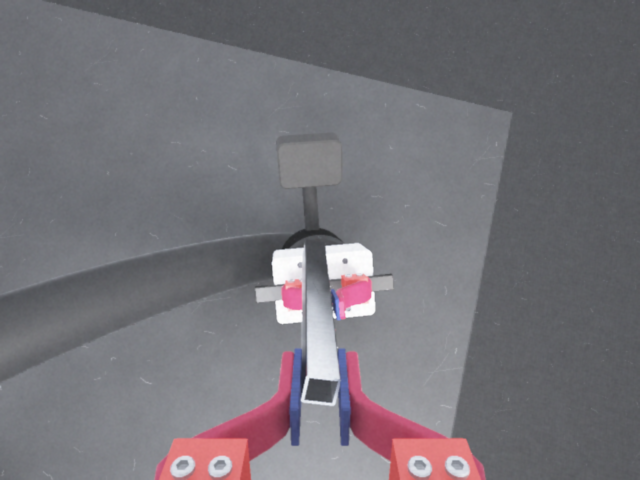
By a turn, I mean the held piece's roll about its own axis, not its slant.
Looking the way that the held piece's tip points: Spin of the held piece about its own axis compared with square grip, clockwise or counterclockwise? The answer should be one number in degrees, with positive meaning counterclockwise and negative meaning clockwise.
-11
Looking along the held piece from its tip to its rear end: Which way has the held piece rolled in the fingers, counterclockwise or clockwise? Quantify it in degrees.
counterclockwise, 11°
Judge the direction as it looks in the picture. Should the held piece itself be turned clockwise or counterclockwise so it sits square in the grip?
counterclockwise
